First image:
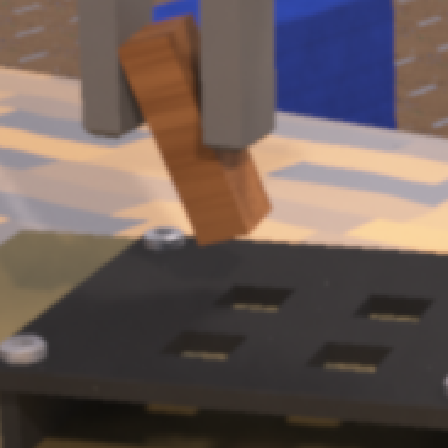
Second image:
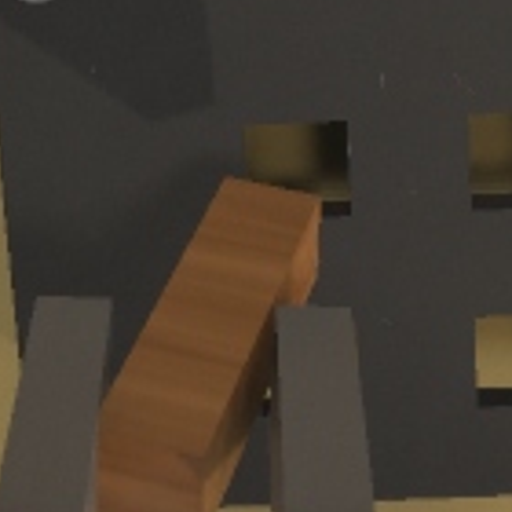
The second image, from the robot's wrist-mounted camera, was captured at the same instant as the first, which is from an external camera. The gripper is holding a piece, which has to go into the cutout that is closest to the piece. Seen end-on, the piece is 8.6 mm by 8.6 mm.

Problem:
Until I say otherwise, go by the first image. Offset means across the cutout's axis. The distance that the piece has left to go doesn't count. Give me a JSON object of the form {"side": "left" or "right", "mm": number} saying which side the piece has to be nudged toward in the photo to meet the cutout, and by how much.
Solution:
{"side": "right", "mm": 2.2}
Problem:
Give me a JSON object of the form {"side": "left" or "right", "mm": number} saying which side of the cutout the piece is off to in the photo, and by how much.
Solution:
{"side": "left", "mm": 2.2}
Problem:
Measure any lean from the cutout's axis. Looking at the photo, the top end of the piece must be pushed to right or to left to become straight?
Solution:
right
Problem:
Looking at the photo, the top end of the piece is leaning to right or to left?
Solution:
left
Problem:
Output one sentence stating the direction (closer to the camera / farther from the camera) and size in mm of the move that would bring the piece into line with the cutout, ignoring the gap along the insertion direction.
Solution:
Move it 0.9 mm closer to the camera.
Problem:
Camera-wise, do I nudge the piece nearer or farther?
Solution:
nearer
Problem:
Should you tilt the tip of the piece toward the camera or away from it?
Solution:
toward
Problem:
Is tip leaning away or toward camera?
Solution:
away
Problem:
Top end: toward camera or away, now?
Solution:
toward
